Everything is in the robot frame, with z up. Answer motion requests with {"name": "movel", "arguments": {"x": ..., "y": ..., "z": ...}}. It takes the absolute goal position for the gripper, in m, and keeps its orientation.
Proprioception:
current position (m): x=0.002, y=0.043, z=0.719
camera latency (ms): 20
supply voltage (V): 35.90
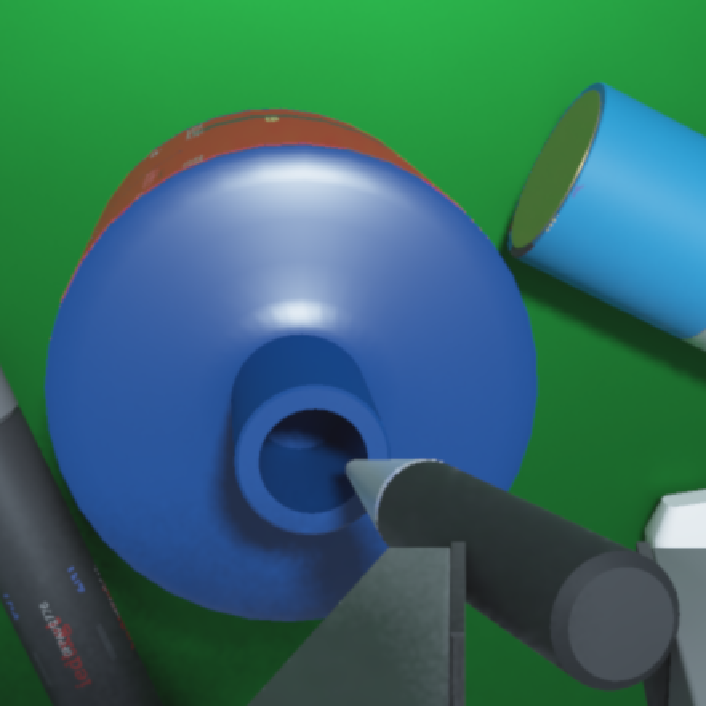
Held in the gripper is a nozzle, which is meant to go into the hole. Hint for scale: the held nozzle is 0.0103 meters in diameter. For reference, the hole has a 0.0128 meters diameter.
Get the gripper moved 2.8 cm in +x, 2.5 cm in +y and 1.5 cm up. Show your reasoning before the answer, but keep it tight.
Now at x=0.002, y=0.043, z=0.719
Move by x=0.028, y=0.025, z=0.015
x: 0.002 + 0.028 = 0.030
y: 0.043 + 0.025 = 0.068
z: 0.719 + 0.015 = 0.734
Answer: {"name": "movel", "arguments": {"x": 0.030, "y": 0.068, "z": 0.734}}

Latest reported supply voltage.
35.90 V
